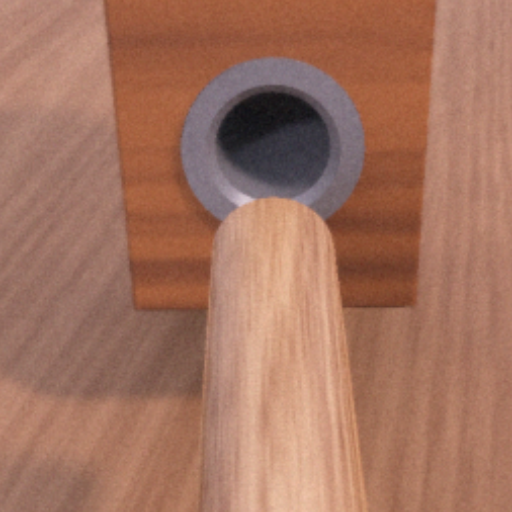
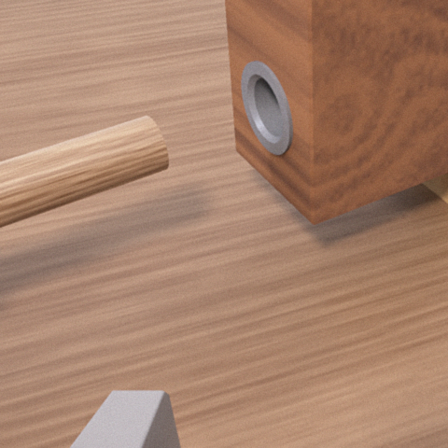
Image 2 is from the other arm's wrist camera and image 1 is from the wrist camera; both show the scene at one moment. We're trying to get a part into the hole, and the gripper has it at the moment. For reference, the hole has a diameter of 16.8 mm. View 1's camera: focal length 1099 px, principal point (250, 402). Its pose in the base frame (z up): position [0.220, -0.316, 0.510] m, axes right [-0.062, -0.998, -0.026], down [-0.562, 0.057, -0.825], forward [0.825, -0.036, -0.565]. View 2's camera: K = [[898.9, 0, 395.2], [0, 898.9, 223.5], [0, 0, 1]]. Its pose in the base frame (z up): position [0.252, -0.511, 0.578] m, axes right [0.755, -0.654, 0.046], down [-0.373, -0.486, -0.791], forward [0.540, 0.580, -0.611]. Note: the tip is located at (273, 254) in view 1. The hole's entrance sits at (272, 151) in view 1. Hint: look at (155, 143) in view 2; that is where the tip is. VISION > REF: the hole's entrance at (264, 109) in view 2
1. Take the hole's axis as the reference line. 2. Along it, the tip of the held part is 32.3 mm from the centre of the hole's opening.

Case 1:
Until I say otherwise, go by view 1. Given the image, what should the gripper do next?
It's lined up and straight, so slide it straight in.
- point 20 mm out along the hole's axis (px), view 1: (272, 210)
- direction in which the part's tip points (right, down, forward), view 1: [0.00, -0.58, 0.82]
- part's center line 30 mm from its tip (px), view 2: (41, 181)
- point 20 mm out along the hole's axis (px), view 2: (198, 129)
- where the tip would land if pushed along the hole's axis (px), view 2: (264, 109)
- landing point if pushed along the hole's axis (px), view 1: (273, 152)
